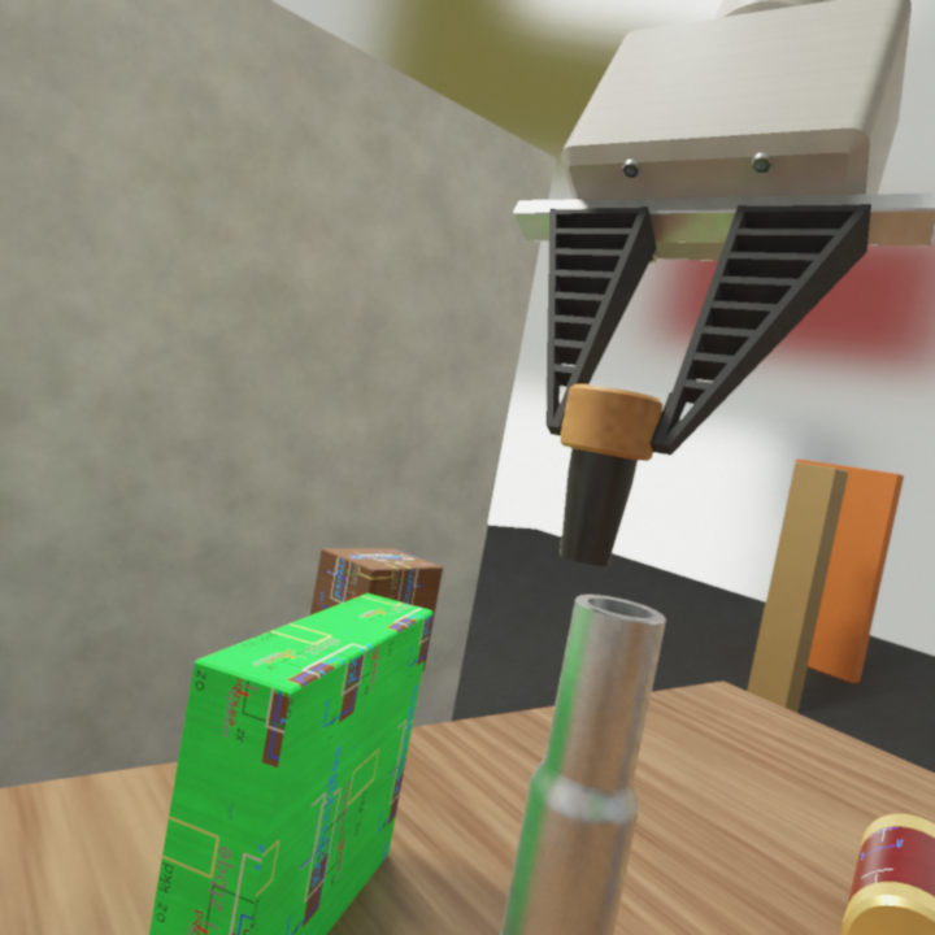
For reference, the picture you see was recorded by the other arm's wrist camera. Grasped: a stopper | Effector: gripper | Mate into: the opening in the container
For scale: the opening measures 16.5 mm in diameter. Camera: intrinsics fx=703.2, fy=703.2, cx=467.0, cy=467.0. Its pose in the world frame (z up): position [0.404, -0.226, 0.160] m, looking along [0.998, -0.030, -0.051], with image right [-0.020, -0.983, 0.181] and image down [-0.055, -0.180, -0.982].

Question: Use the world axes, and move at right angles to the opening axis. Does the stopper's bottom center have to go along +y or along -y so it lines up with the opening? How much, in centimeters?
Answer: -y, 1.19 cm
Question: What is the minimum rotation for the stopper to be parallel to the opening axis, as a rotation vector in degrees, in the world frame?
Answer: [0, 0, 0]
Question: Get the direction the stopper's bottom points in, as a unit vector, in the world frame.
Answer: [0.00, 0.00, -1.00]
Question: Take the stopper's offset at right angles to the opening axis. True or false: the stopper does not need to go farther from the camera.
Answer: False
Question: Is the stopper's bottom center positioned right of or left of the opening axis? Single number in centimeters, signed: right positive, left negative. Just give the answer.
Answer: -1.07
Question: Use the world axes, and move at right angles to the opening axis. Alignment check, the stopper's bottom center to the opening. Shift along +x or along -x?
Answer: +x
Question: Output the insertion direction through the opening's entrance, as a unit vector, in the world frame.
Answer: [0.00, 0.00, -1.00]
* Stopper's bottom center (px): [584, 559]
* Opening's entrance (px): [620, 607]
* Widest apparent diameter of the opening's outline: 68 px
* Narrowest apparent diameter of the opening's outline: 13 px
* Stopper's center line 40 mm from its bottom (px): [615, 396]
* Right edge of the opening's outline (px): [654, 615]
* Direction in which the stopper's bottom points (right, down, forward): [-0.18, 0.98, 0.05]
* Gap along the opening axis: 1.06 cm
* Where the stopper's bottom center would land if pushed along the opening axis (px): [575, 602]
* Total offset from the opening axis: 1.24 cm
